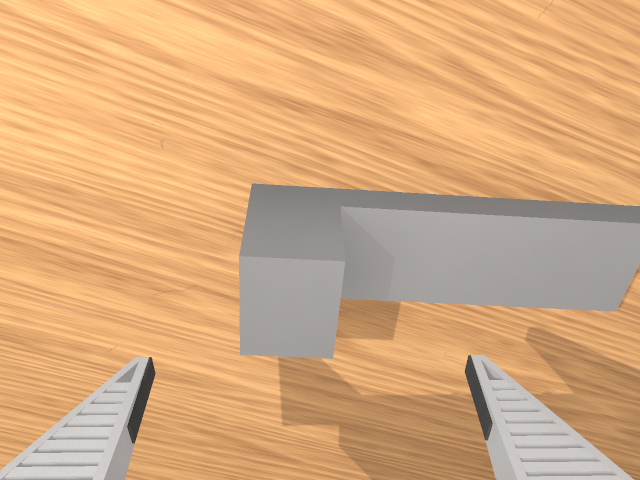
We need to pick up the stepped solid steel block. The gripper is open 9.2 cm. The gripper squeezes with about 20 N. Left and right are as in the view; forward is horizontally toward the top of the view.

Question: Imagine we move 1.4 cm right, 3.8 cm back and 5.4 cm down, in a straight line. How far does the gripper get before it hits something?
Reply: All the way

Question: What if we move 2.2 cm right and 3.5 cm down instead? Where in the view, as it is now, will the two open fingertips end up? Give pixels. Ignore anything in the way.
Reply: (241, 288) and (506, 287)

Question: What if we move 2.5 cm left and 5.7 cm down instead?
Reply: (122, 251) and (365, 250)

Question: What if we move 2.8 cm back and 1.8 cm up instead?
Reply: (156, 477) and (465, 474)

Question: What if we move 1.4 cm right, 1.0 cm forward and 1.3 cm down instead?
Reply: (204, 310) and (506, 309)

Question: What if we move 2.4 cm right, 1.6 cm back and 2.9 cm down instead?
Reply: (250, 334) and (509, 333)

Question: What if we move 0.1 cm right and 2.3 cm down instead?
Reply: (172, 312) and (452, 311)

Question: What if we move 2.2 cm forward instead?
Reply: (139, 307) and (478, 306)
